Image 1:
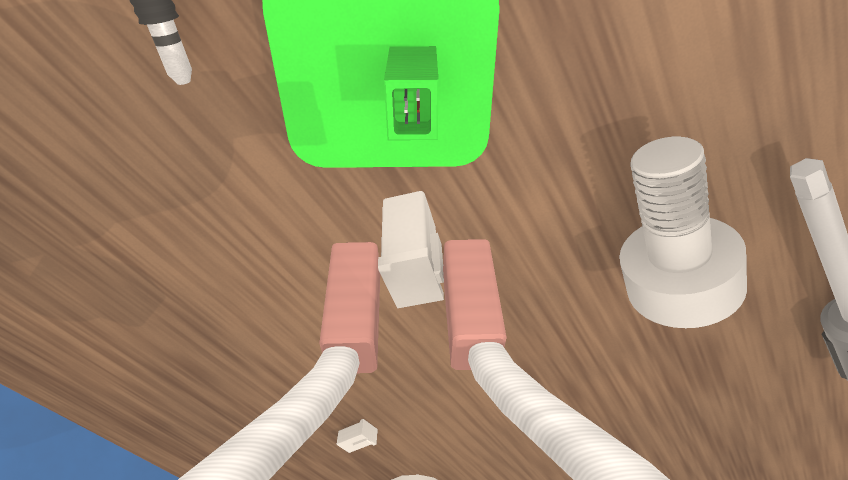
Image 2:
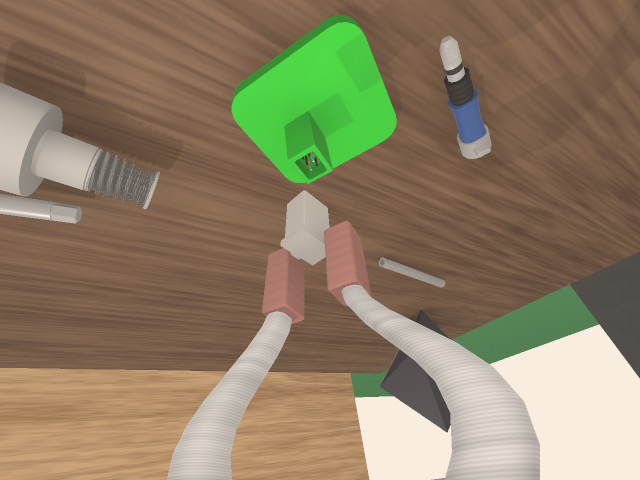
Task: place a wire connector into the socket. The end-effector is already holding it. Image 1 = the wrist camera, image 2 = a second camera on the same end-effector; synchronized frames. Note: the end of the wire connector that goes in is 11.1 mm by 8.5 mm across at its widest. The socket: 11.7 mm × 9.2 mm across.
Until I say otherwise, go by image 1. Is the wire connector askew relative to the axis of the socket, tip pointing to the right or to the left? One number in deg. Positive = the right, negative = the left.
-2

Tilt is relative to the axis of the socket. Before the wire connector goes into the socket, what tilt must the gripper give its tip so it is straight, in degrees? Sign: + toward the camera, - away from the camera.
-7°

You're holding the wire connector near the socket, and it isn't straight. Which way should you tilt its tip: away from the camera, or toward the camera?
away

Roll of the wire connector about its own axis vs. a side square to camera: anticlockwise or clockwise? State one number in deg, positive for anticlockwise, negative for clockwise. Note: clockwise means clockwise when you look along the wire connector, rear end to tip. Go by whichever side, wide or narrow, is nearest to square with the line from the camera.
14

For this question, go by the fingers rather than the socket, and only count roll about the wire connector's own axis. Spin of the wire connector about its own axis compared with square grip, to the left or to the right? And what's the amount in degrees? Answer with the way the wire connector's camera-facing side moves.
Left, 14°

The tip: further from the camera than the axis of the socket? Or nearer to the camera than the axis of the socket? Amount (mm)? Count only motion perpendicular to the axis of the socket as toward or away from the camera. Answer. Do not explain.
Further, 8.7 mm

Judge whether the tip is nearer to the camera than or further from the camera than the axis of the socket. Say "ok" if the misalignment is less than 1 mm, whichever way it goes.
Further

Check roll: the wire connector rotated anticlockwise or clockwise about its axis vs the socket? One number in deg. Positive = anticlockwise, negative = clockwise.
14

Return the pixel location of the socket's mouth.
(411,112)

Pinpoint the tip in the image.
(409,213)

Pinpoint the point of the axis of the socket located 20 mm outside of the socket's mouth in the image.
(410,151)

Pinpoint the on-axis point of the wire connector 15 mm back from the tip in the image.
(411,269)

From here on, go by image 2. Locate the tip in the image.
(307,206)

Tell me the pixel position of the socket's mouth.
(311,166)

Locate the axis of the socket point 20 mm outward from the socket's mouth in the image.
(317,200)

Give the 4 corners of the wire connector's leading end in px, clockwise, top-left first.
(286,204), (304,188), (328,208), (310,221)

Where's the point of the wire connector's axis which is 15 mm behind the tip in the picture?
(307,239)

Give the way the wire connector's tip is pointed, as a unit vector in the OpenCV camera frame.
[-0.03, -0.72, 0.69]

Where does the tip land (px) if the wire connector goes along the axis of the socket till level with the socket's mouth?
(299,150)

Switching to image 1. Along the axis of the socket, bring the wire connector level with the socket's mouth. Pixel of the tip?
(412,144)

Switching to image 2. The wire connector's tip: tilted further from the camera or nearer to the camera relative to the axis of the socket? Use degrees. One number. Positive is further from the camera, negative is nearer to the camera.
6

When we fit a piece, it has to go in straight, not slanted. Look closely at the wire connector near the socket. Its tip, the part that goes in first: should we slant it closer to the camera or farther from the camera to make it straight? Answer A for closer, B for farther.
A
